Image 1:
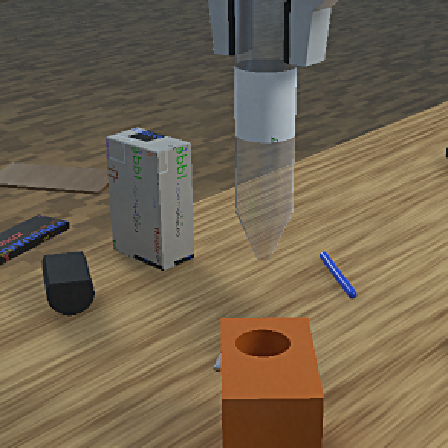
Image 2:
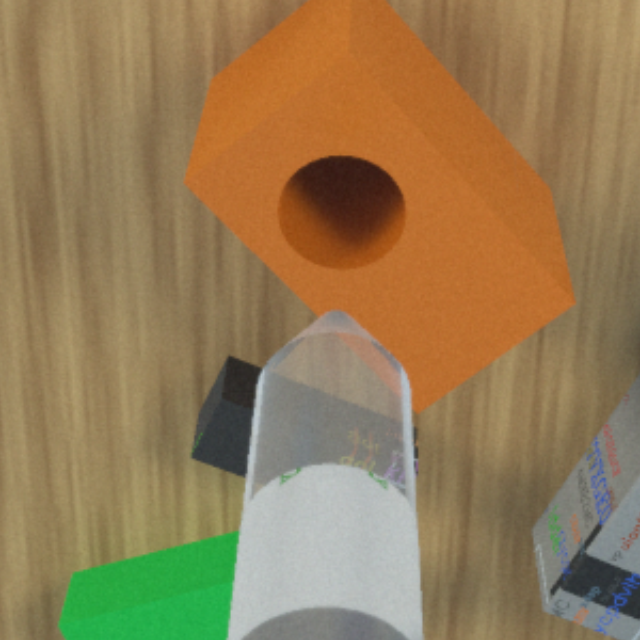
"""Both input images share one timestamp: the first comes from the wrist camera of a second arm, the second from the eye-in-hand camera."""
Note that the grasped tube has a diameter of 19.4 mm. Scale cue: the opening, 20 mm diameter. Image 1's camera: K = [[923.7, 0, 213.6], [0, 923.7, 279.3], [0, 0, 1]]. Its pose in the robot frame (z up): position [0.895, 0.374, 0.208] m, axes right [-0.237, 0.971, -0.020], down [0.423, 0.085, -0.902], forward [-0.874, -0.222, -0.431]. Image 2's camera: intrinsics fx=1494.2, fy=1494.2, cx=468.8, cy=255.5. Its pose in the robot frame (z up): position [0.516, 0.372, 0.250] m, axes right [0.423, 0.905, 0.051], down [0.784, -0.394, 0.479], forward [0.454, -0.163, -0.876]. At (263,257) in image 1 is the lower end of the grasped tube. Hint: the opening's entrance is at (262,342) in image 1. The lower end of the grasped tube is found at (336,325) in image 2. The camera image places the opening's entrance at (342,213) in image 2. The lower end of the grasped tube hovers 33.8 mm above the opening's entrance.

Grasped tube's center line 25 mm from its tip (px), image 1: (264,189)
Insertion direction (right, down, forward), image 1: [0.02, 0.90, 0.43]
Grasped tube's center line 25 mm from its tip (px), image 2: (332,432)
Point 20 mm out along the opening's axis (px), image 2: (338,276)
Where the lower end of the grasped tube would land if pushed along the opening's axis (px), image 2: (342,212)
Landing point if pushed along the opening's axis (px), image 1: (263,342)

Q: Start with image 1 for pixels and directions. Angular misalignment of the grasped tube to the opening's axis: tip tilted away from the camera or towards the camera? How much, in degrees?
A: 0°
